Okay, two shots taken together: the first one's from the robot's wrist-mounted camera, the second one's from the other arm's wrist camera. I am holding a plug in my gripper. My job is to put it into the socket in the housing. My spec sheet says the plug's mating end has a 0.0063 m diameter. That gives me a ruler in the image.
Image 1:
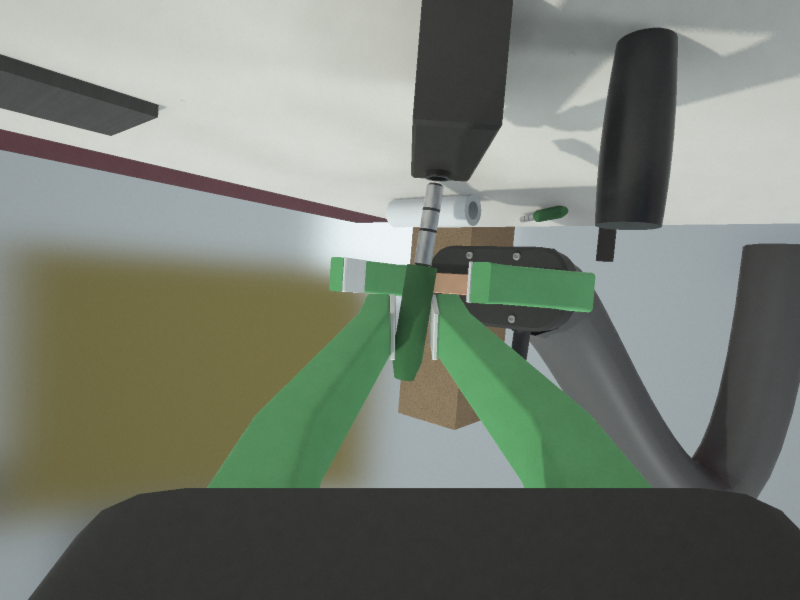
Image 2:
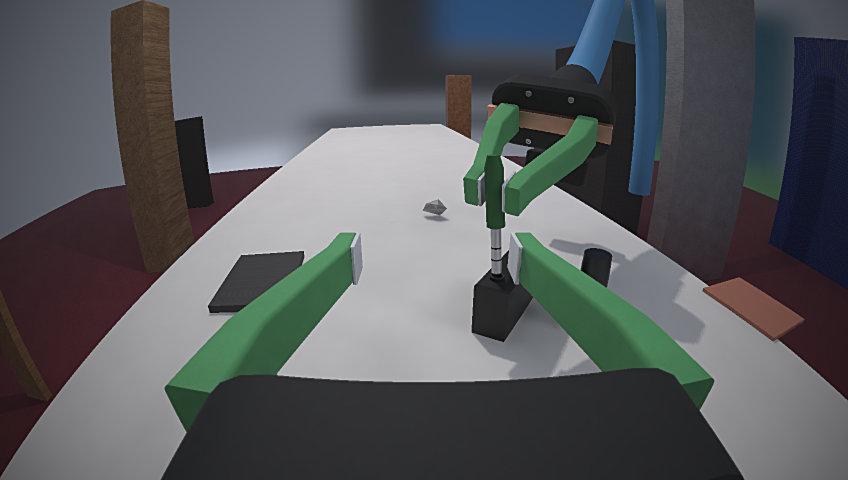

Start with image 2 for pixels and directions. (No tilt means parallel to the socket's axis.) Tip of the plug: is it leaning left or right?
Right.

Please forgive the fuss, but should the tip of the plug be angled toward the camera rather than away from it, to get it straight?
No

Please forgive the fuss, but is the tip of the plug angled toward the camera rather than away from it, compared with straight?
Yes

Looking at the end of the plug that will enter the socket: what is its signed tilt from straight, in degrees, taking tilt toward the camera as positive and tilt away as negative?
2°

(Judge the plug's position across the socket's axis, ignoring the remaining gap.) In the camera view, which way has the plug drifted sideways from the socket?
To the left

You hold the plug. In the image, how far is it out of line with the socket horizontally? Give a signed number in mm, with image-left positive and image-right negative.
+0.6 mm
